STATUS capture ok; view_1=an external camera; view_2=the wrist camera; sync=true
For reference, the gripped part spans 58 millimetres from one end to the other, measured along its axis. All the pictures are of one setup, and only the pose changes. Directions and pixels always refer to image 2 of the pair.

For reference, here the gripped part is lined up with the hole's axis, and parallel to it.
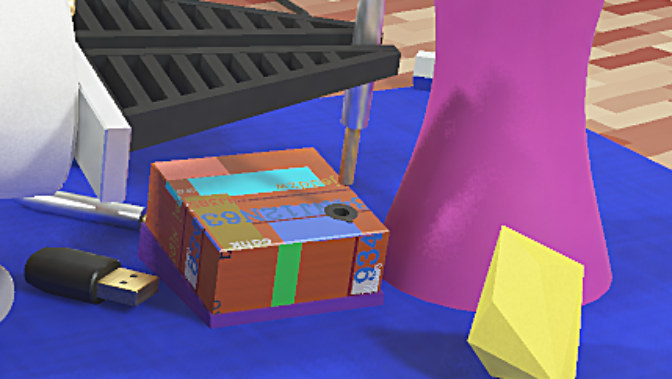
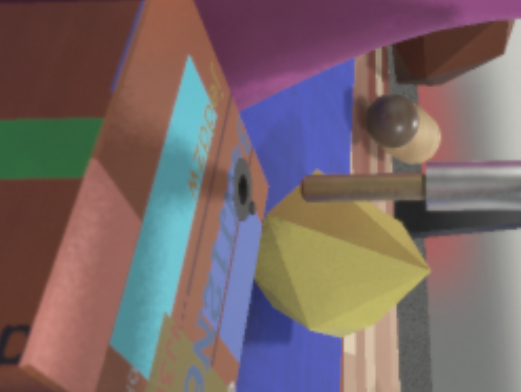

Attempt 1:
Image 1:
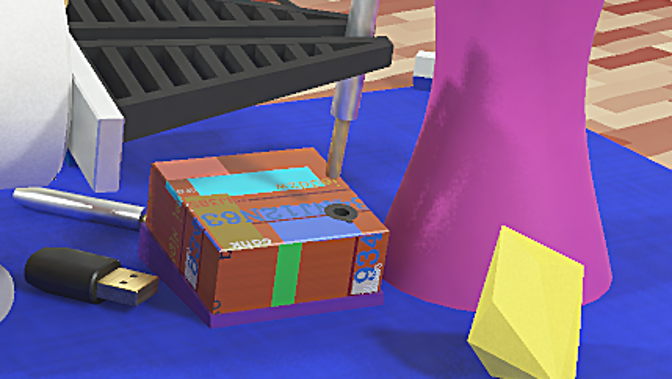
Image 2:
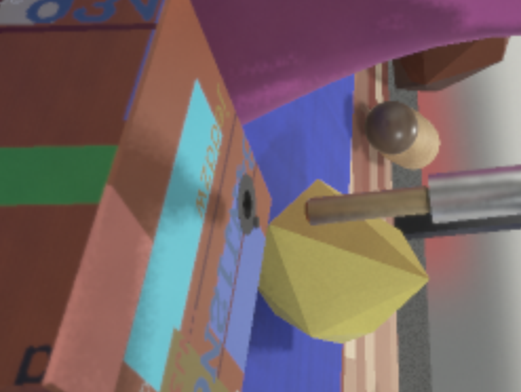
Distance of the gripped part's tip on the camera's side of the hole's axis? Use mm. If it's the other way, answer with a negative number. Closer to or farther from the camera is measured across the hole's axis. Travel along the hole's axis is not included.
3.6

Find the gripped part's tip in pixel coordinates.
[307, 212]

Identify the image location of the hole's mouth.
[247, 204]

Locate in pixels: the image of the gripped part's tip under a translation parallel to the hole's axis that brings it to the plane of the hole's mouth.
[239, 213]

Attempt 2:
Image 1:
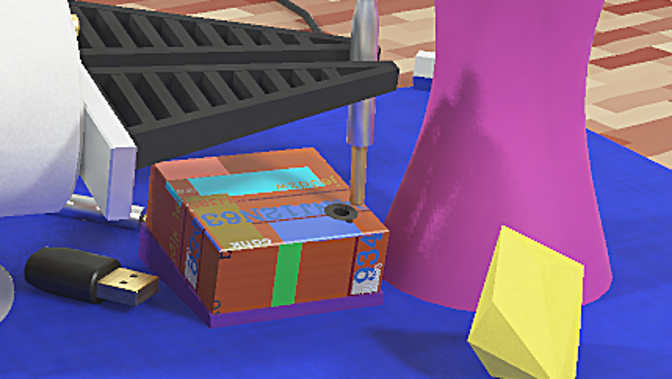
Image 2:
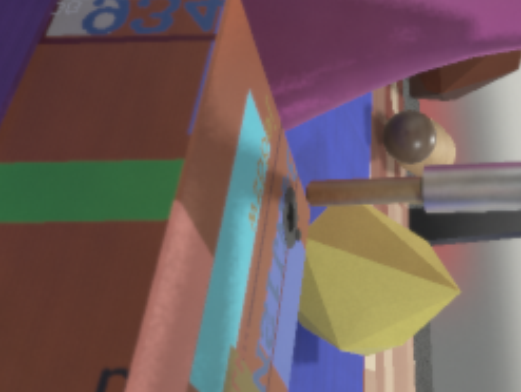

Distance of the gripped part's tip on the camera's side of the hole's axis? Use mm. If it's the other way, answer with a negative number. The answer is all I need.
-2.5

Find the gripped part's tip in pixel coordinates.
[308, 193]

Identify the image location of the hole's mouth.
[290, 217]

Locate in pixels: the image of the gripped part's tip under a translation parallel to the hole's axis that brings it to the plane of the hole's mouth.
[294, 193]

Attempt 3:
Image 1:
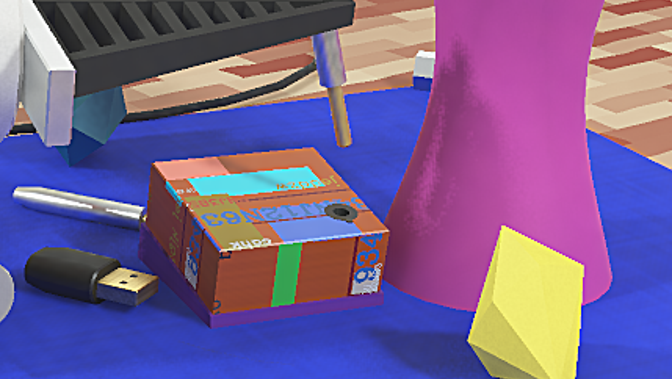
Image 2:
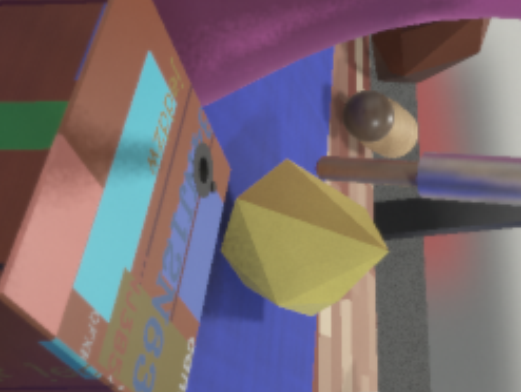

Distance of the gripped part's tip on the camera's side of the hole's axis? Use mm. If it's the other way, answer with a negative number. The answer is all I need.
1.7

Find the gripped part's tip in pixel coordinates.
[319, 167]

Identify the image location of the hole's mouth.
[203, 170]

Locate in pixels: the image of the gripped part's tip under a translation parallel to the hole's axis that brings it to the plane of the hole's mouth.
[199, 170]

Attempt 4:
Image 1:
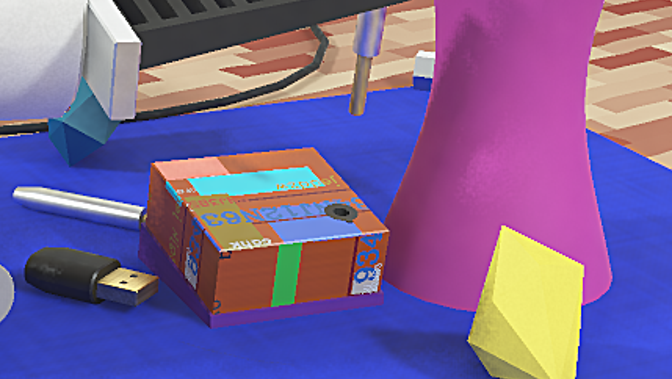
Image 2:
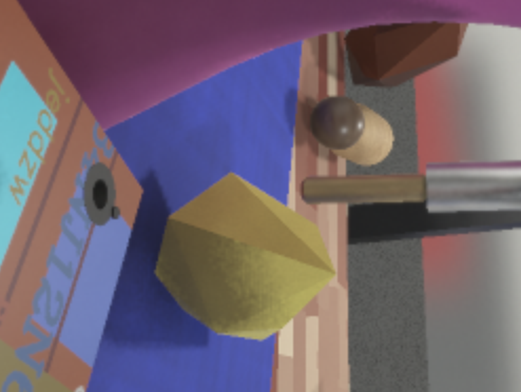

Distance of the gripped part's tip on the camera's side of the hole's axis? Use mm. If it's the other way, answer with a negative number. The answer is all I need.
0.0

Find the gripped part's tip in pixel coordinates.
[302, 190]

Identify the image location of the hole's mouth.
[100, 194]

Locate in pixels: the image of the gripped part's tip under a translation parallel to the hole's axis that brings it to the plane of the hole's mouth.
[100, 194]
